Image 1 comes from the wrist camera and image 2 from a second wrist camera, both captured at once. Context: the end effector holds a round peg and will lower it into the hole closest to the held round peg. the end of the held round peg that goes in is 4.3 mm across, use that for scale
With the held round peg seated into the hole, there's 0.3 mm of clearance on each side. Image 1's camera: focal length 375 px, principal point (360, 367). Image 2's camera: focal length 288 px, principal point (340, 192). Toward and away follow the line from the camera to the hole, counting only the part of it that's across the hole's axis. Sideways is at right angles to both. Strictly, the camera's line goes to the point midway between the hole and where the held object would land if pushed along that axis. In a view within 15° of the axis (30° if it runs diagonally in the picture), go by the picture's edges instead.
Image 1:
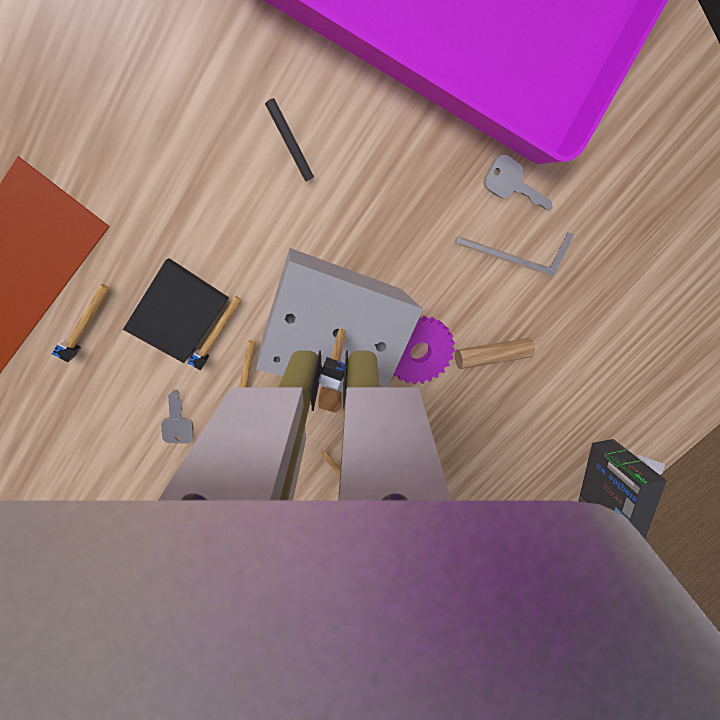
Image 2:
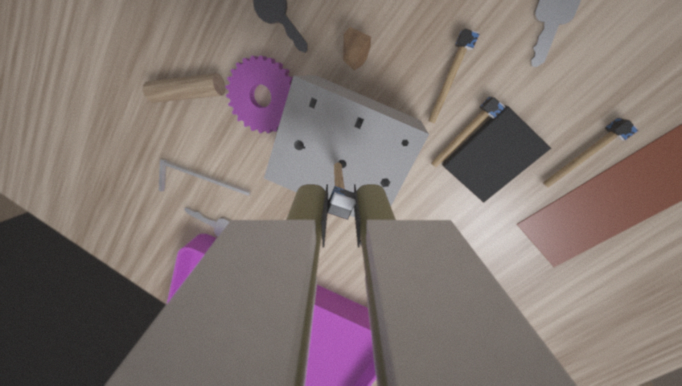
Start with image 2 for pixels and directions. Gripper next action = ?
Swing the round peg's tail end 10 degrees left and 6 degrees away from the camera, pivoting on its tip. Move the round peg 1 mm right and 2 mm towards the camera. Then slide it straight in.
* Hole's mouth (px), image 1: (337, 333)
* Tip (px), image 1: (341, 332)
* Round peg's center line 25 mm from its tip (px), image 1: (337, 352)
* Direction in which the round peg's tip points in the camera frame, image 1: [0.04, -0.43, 0.90]
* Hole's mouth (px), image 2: (342, 164)
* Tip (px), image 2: (337, 166)
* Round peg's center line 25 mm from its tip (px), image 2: (339, 183)
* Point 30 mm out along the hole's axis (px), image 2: (331, 183)
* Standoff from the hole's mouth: 2 mm
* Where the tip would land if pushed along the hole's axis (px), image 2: (338, 165)
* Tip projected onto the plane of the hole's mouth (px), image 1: (341, 331)
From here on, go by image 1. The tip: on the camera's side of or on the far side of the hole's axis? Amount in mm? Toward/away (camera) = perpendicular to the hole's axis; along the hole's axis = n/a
0 mm
